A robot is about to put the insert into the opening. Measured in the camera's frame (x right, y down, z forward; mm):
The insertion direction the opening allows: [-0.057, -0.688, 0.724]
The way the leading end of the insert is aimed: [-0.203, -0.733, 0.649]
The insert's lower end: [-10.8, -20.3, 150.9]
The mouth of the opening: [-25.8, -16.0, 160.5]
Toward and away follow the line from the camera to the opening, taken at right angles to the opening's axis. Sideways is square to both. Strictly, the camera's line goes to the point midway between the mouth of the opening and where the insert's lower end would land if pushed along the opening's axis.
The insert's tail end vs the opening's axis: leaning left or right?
right

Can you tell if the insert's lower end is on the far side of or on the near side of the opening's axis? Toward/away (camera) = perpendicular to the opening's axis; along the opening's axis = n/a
near side

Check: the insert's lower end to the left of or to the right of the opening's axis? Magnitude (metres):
right, 0.0135 m

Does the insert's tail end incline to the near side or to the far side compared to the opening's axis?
far side
